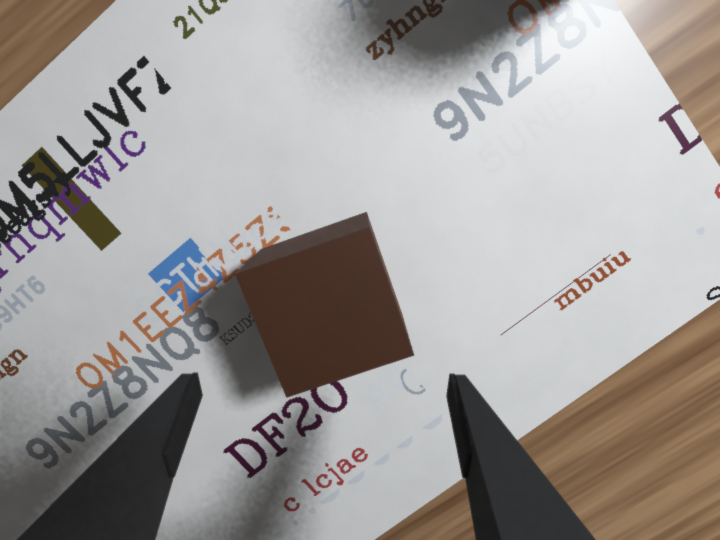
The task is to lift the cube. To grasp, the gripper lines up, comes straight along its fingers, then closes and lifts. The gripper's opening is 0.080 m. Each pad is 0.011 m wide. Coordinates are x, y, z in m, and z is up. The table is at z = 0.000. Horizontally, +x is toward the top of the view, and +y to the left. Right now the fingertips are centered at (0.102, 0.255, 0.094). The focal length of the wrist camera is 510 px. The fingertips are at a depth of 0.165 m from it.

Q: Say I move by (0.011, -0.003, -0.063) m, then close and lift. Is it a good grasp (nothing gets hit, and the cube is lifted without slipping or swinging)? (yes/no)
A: yes

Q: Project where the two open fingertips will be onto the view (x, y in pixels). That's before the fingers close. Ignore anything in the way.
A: (249, 296) and (431, 297)

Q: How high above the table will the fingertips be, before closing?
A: 0.031 m
